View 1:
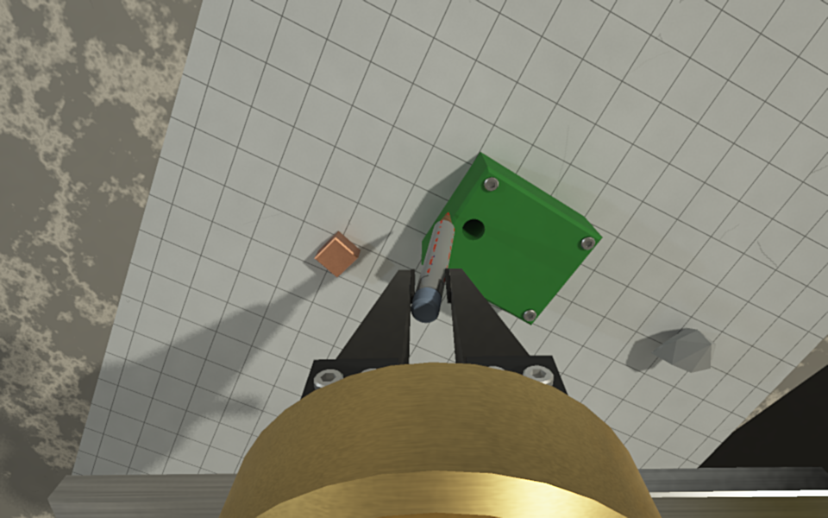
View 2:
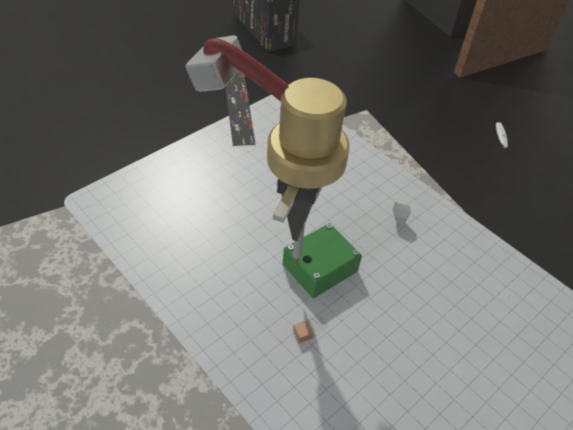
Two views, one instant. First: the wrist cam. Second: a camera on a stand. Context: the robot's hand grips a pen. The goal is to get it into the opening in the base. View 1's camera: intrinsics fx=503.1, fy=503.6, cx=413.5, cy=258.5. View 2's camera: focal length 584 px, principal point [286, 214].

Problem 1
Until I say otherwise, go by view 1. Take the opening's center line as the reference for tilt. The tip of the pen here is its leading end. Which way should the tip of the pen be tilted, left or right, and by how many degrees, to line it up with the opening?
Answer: Left, 7.3 degrees
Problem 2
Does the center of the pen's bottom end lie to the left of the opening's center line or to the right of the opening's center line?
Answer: left
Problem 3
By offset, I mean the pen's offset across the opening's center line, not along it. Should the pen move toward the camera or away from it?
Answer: away
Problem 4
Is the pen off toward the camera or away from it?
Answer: toward
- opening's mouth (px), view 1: [473, 229]
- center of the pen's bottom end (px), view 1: [448, 213]
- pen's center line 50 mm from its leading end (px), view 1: [437, 260]
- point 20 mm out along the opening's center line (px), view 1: [477, 246]
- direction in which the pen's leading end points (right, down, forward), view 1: [0.14, -0.43, 0.89]
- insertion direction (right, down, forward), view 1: [0.02, -0.41, 0.91]
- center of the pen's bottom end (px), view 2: [296, 264]
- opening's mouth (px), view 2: [307, 259]
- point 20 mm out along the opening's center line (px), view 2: [308, 247]
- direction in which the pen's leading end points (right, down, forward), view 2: [-0.04, 0.56, 0.83]
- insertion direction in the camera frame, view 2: [-0.06, 0.66, 0.75]
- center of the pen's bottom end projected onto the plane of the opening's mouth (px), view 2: [296, 265]
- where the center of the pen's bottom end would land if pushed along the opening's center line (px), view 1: [448, 213]
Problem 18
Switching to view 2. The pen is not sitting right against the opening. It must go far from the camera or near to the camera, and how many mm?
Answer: Far from the camera, by 9.5 mm.
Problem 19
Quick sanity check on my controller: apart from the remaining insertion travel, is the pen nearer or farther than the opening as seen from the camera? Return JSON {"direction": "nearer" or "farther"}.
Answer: {"direction": "nearer"}
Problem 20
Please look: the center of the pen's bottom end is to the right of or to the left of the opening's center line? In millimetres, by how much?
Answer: left, 10.9 mm
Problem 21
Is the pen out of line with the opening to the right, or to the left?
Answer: left
